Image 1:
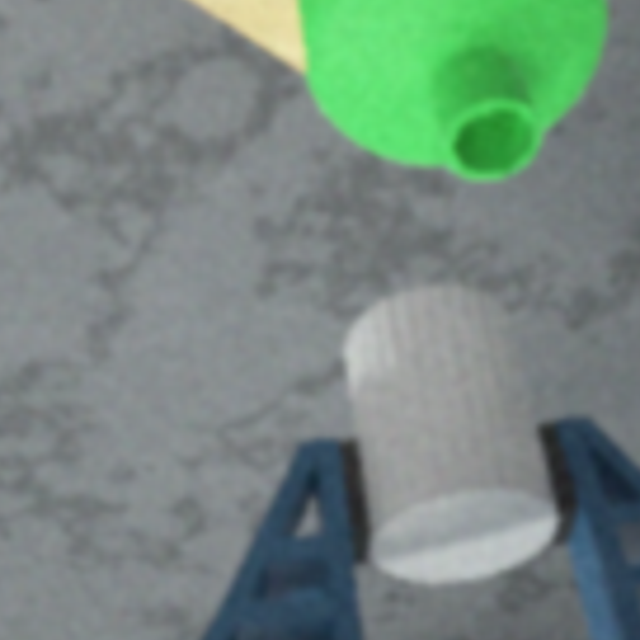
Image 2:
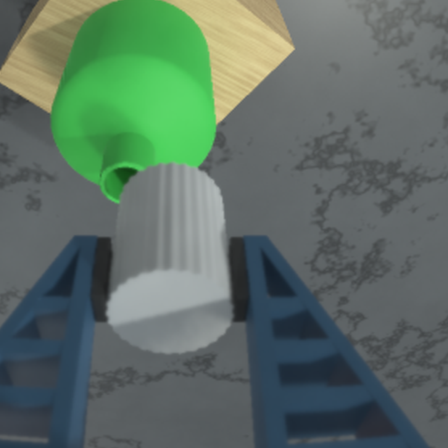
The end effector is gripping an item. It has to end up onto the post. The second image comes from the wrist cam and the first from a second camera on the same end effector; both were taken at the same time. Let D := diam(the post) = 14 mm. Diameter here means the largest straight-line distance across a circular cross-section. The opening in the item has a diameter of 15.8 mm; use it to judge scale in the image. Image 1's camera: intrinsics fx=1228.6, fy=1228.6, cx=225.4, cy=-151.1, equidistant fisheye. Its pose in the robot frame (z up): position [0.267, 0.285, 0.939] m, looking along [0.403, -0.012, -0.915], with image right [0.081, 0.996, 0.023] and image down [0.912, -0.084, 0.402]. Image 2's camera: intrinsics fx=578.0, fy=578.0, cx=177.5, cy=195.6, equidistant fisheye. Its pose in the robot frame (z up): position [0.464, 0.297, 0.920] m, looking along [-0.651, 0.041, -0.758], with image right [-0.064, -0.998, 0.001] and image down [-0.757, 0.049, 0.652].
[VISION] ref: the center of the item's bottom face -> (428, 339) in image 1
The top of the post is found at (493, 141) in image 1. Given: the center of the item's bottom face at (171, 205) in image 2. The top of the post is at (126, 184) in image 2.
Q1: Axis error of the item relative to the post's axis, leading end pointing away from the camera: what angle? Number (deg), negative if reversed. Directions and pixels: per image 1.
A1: -4
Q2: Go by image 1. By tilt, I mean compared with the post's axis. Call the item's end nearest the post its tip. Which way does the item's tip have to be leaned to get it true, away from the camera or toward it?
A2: Away
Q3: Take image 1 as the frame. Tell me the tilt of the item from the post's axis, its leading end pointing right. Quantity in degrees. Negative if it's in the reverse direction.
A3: 1
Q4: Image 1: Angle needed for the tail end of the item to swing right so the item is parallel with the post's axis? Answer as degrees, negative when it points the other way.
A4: 1
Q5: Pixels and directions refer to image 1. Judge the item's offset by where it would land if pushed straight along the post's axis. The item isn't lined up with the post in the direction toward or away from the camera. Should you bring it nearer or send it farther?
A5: Nearer
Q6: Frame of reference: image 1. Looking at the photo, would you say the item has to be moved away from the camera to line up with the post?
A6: No
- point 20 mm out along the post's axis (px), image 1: (525, 237)
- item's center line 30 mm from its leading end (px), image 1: (464, 538)
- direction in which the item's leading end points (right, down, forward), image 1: [-0.02, -0.47, 0.88]
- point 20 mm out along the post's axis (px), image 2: (120, 241)
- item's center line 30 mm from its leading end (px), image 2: (169, 314)
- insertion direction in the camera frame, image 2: [0.00, -0.65, 0.76]
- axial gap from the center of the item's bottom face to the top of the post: 23 mm
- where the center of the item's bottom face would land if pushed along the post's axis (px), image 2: (171, 140)
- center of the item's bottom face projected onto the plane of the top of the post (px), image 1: (403, 222)
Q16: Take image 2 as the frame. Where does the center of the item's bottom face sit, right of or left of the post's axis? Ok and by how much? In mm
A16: right, 10 mm
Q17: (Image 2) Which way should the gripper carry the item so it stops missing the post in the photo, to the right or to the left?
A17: It should carry it to the left.
